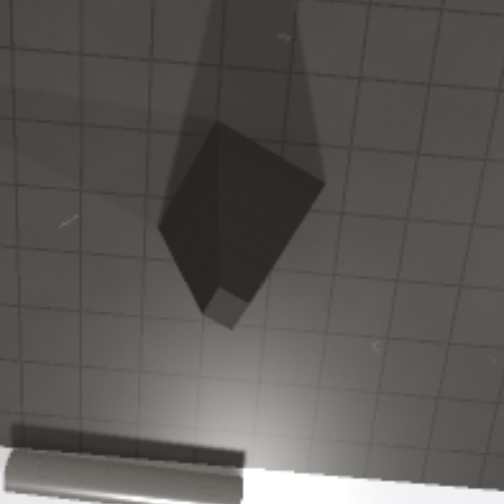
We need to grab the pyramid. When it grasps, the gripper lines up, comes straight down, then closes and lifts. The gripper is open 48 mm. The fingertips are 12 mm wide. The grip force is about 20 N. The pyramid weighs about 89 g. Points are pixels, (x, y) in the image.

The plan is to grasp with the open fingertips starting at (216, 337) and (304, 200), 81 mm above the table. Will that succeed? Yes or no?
Yes
